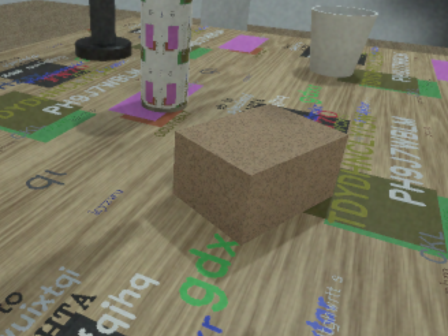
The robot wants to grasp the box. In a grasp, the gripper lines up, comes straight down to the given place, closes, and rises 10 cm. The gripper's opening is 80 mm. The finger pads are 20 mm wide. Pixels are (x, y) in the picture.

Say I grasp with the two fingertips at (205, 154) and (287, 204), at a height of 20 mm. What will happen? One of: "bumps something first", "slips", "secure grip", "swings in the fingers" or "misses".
secure grip
